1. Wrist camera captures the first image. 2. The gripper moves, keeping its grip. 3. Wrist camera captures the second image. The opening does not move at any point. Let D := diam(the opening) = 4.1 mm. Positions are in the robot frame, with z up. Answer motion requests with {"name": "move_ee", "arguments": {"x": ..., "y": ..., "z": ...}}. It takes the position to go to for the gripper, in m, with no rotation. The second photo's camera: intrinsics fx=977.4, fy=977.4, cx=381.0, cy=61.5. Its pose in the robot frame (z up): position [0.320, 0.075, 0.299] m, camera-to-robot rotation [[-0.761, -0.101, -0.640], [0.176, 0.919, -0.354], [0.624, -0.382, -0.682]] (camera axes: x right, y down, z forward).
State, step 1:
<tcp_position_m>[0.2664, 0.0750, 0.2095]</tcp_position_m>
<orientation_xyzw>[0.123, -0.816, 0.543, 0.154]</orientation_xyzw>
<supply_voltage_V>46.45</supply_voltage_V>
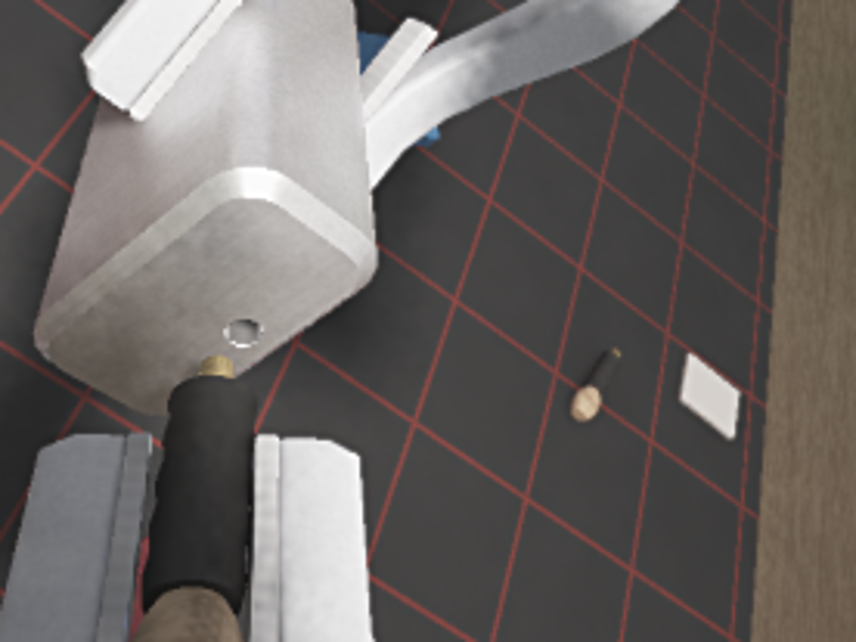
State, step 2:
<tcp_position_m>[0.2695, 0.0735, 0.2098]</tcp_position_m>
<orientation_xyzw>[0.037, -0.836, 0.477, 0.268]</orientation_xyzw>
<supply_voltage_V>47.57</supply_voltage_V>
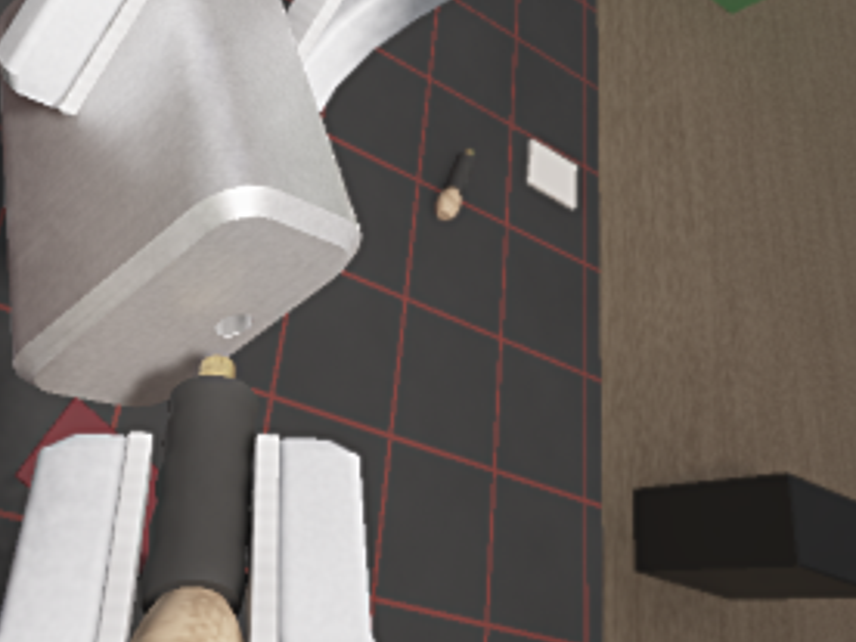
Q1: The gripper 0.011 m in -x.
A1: {"name": "move_ee", "arguments": {"x": 0.2585, "y": 0.0735, "z": 0.2098}}
